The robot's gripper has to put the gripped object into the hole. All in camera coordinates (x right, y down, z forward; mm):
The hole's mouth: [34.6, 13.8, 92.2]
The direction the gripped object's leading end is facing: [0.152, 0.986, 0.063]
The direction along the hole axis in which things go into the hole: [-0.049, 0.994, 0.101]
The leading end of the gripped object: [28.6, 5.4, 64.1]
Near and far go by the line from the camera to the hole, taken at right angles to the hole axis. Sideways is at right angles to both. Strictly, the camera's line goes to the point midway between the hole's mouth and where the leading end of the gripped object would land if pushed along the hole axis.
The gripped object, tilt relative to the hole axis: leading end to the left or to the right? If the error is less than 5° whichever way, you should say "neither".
right
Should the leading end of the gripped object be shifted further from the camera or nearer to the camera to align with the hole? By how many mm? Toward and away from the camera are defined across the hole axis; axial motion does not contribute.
further, 28 mm
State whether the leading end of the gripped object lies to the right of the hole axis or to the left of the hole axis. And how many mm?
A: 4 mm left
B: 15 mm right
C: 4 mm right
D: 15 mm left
C
